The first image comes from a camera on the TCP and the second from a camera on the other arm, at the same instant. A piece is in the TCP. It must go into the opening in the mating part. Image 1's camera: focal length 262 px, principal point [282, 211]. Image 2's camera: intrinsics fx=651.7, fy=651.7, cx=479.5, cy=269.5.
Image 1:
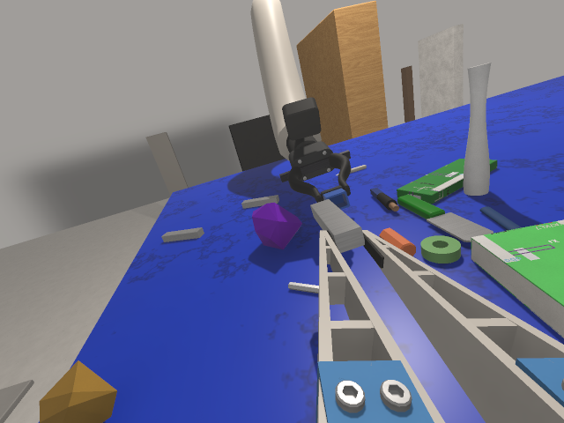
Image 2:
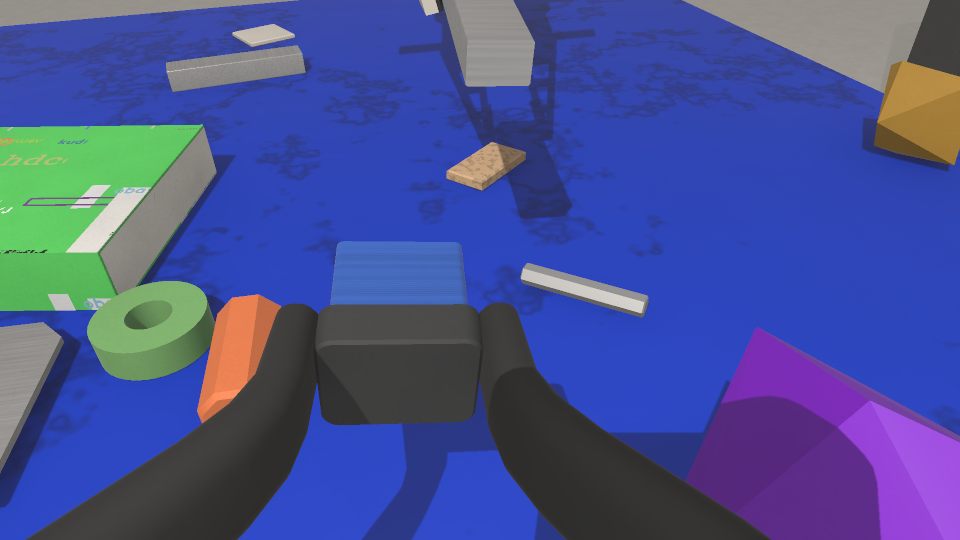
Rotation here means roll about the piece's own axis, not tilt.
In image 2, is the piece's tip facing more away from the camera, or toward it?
toward
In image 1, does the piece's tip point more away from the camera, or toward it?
away
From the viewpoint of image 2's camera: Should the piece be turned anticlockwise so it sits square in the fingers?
yes
